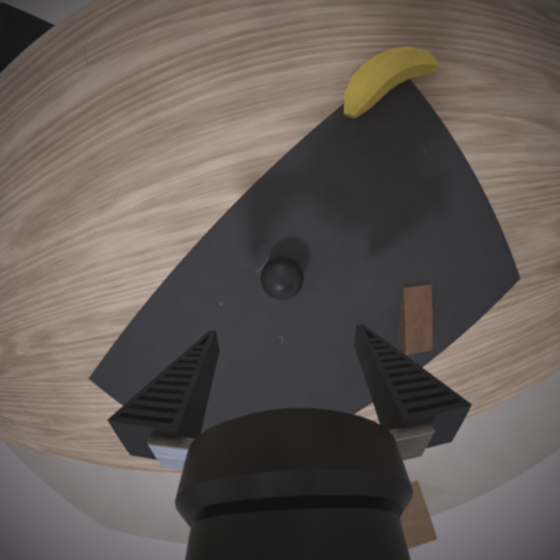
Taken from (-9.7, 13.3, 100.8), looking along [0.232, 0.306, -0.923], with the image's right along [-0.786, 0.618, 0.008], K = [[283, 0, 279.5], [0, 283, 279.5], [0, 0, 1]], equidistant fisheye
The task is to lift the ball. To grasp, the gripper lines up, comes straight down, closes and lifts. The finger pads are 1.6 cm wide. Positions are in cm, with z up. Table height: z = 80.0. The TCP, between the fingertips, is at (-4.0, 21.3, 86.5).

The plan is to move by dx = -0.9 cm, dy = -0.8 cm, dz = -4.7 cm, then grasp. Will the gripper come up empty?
No.
